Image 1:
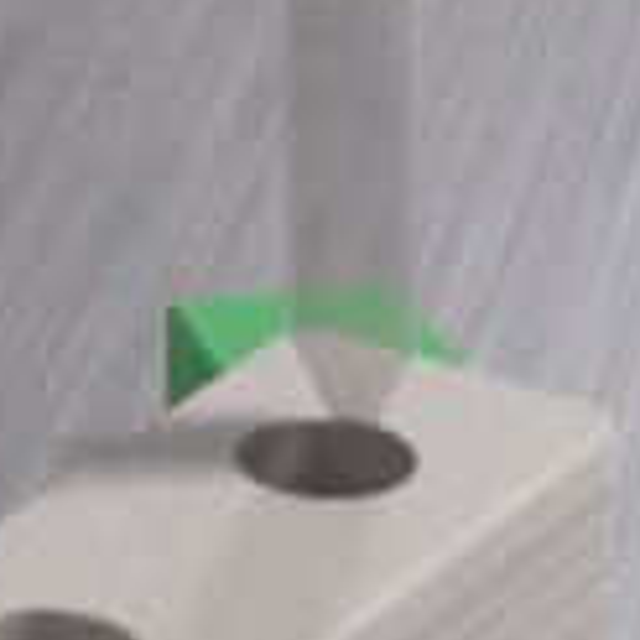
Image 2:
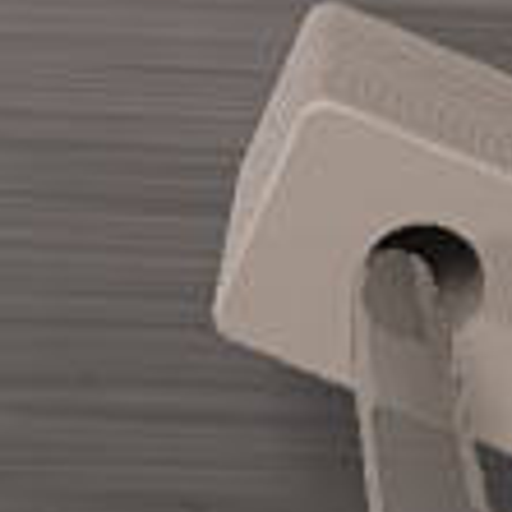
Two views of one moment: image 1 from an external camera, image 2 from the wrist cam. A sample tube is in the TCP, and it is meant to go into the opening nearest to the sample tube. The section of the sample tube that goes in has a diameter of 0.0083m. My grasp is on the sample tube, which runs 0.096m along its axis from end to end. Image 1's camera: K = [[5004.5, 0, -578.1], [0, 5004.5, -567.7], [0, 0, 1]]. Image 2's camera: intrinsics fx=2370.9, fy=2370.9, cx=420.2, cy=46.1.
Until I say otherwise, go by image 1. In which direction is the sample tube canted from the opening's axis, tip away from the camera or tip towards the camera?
Away
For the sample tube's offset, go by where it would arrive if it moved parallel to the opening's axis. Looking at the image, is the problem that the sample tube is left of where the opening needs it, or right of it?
It's right of it.
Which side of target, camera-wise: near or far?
Far.
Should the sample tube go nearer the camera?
Yes
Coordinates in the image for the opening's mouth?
(326, 458)
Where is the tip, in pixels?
(355, 434)
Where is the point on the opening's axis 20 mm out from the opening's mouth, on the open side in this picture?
(325, 169)
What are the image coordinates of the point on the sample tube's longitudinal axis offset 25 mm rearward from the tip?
(352, 80)
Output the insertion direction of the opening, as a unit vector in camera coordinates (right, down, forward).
[0.05, 0.97, 0.25]
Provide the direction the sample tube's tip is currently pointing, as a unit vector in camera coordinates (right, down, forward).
[0.06, 0.96, 0.29]
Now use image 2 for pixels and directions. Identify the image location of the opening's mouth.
(422, 283)
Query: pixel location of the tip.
(387, 269)
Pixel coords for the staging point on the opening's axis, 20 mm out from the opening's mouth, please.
(429, 354)
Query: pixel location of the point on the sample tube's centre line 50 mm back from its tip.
(422, 473)
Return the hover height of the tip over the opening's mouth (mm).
0.2 mm
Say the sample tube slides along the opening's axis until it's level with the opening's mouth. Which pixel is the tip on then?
(387, 269)
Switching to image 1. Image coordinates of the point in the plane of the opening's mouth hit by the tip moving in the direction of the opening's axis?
(355, 437)
